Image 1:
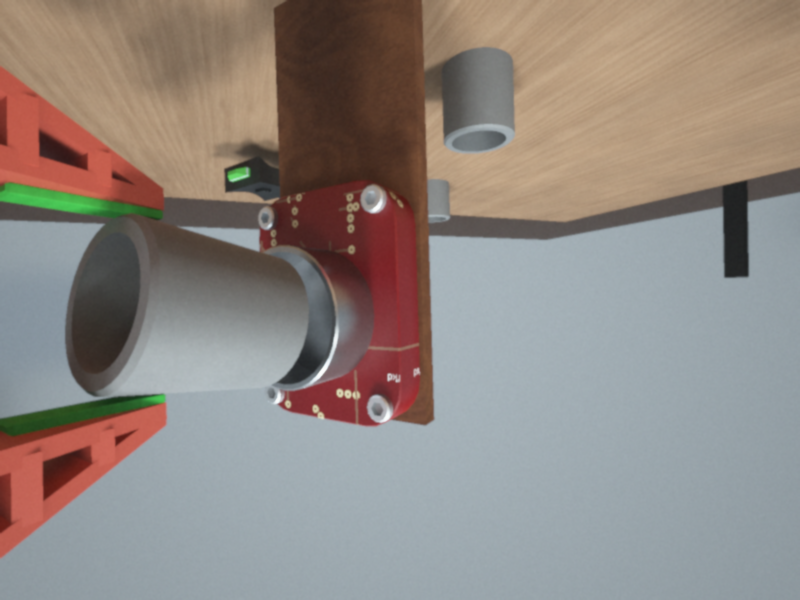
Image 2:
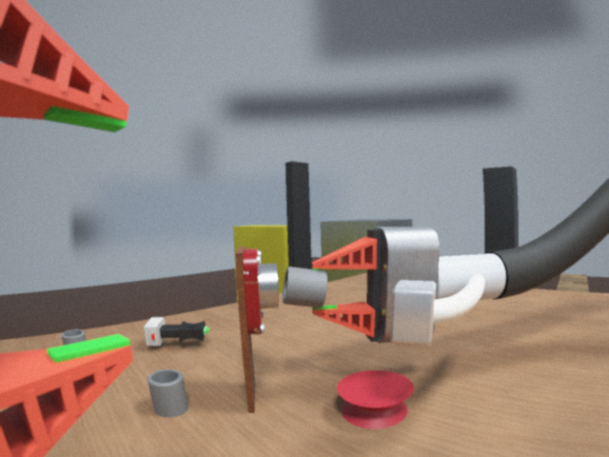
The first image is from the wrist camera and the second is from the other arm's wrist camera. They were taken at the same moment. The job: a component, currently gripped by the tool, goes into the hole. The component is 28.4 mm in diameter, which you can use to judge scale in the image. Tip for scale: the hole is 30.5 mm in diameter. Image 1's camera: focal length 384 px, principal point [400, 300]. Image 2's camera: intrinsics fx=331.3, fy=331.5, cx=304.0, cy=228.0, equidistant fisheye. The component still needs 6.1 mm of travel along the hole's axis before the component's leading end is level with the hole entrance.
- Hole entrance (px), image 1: [281, 318]
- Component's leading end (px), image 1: [260, 320]
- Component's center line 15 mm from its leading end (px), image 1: [192, 312]
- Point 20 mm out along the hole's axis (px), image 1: [197, 325]
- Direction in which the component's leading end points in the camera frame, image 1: [0.52, 0.14, 0.84]
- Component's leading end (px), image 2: [285, 285]
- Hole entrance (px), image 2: [277, 285]
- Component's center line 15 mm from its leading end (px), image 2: [305, 287]
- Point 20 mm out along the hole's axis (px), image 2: [303, 284]
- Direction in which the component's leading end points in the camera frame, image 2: [-0.98, -0.14, -0.14]
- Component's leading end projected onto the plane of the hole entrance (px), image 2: [277, 285]
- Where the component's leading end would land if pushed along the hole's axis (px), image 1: [282, 318]

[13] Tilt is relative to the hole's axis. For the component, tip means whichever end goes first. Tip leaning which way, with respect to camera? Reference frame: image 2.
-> Toward the camera.

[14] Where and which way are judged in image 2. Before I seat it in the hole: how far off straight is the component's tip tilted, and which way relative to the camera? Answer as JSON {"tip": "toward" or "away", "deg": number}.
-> {"tip": "toward", "deg": 2.7}

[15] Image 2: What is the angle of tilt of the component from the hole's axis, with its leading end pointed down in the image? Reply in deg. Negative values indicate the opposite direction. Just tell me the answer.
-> -9.7

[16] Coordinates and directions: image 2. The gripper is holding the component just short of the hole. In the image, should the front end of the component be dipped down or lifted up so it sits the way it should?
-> down

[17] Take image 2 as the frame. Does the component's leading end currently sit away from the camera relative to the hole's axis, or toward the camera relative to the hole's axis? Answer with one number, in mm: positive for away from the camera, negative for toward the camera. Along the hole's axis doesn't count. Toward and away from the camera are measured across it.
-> -0.4

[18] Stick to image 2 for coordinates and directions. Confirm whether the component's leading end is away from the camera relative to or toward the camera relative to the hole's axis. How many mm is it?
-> Toward, 0.4 mm
